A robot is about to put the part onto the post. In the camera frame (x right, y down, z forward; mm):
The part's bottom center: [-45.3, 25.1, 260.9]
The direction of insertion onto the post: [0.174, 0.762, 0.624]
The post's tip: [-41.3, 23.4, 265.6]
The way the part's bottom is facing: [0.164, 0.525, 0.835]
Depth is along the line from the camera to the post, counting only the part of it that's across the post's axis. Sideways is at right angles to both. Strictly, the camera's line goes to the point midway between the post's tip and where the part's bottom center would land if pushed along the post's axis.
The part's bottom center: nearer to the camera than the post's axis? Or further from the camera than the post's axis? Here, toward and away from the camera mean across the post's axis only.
nearer
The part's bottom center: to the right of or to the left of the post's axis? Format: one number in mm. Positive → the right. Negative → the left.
-5.1
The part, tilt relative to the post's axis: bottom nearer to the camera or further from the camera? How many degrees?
further, 17°
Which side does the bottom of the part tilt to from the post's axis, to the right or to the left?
right
